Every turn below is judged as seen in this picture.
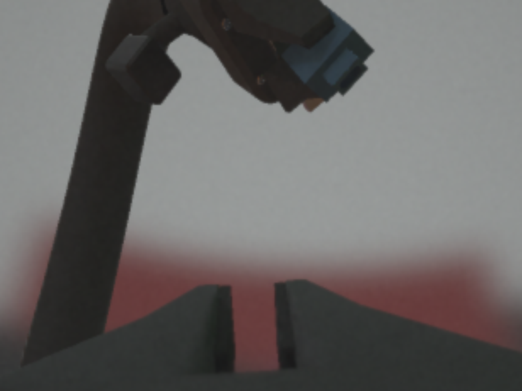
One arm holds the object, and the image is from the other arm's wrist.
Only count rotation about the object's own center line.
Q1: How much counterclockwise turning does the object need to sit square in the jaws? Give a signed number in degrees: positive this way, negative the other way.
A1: -17

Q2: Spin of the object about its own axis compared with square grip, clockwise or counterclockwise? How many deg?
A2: Counterclockwise, 17 deg
